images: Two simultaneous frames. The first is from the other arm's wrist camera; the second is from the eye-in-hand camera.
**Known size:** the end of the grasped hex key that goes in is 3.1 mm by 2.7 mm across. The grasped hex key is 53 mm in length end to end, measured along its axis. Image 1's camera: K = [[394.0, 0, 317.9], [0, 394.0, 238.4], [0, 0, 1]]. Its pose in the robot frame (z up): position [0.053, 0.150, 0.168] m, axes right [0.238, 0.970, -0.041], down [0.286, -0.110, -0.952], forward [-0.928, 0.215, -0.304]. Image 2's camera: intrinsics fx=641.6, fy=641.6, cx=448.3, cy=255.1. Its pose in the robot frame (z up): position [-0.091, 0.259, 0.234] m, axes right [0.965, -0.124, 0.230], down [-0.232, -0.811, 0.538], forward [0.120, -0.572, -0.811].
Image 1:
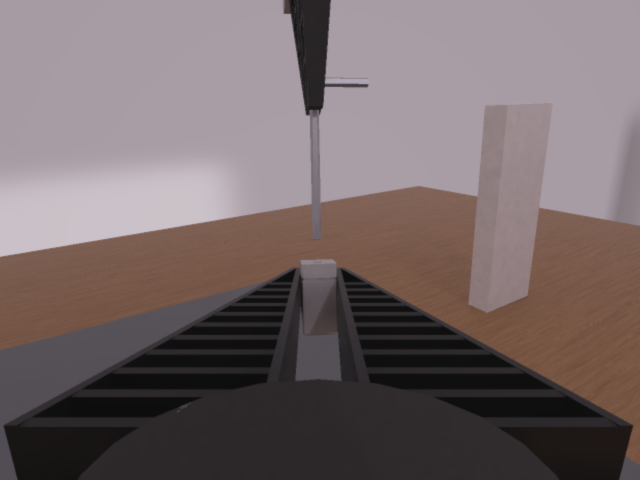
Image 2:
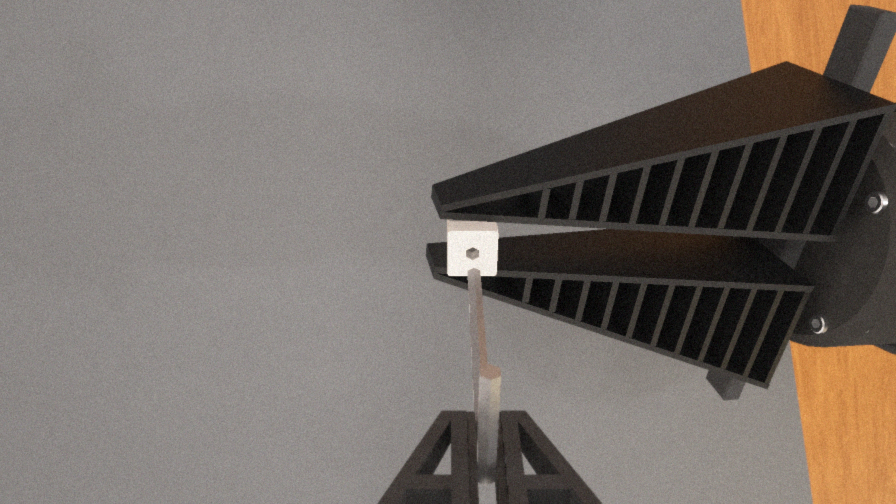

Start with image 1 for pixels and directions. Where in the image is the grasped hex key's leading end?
(316, 239)
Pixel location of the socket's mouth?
(317, 261)
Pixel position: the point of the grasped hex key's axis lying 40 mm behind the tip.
(314, 118)
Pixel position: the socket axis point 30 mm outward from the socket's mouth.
(315, 172)
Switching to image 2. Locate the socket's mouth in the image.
(472, 254)
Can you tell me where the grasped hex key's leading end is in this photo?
(473, 273)
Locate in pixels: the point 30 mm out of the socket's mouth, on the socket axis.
(477, 339)
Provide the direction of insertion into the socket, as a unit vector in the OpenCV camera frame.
[0.00, -0.51, 0.86]
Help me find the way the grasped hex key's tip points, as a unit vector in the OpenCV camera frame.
[0.00, -0.51, 0.86]
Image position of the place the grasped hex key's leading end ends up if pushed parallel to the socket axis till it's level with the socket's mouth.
(472, 254)
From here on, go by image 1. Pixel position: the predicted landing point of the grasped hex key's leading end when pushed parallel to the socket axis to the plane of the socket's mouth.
(317, 261)
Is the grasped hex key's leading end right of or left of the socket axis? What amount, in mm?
left, 0.1 mm
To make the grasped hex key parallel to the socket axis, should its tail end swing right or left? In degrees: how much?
0.0 degrees
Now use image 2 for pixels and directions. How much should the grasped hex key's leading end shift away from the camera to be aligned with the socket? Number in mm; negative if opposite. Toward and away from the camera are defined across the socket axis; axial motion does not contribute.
-0.1
